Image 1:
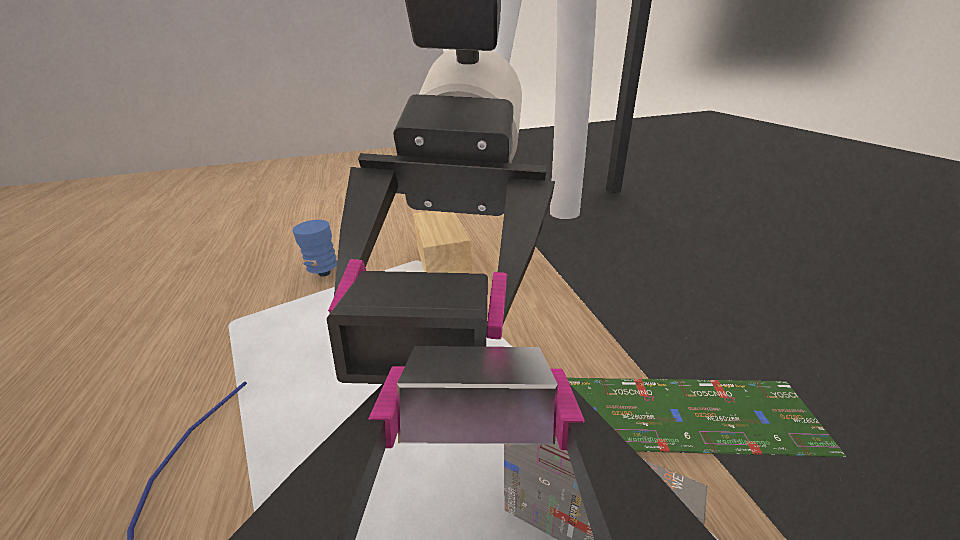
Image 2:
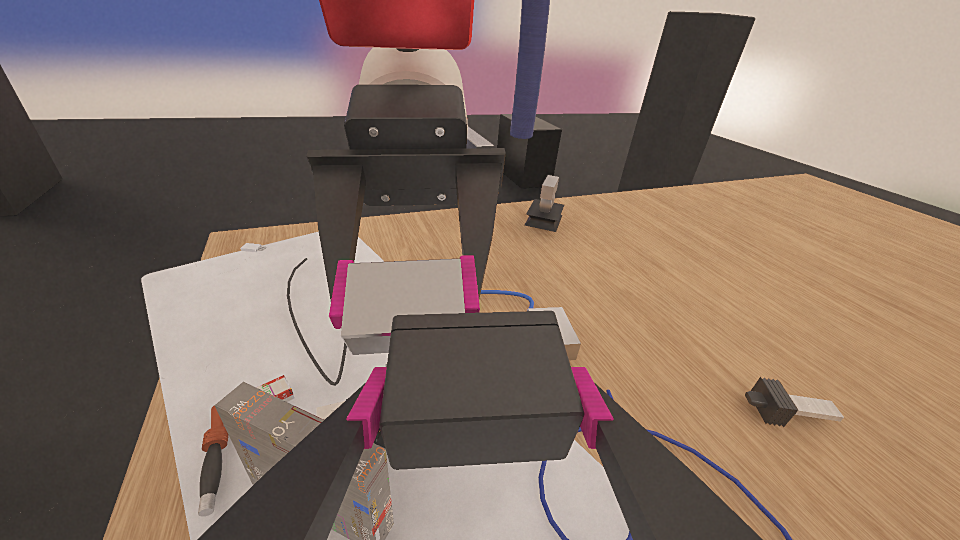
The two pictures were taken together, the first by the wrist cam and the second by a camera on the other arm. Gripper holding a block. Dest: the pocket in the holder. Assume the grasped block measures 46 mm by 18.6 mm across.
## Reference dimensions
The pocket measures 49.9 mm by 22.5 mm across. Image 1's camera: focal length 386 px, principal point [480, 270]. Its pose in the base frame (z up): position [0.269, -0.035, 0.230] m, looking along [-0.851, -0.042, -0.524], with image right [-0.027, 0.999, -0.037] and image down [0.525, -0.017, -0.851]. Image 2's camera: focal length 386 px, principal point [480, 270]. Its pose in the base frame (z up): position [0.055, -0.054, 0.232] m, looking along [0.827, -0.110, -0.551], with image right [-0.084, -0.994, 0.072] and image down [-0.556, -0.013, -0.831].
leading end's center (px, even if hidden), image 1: [477, 369]
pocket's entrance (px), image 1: [408, 352]
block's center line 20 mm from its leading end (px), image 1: [477, 394]
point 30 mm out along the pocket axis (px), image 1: [388, 411]
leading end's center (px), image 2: [406, 343]
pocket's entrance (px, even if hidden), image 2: [474, 340]
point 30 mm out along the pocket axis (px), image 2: [469, 286]
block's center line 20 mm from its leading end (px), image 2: [407, 298]
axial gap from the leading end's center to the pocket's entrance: 3 mm
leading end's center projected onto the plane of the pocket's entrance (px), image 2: [406, 350]
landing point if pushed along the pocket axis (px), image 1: [477, 364]

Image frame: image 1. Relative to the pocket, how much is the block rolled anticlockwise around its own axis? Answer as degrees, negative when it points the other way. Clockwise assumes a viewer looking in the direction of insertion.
0.1

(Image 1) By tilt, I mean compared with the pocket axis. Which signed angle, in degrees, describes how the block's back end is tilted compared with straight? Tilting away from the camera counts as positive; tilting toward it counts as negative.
-16.0°

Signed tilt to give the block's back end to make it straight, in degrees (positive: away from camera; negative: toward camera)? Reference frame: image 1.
+16.0°

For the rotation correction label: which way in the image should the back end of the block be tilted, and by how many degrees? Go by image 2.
Right, 2.6°
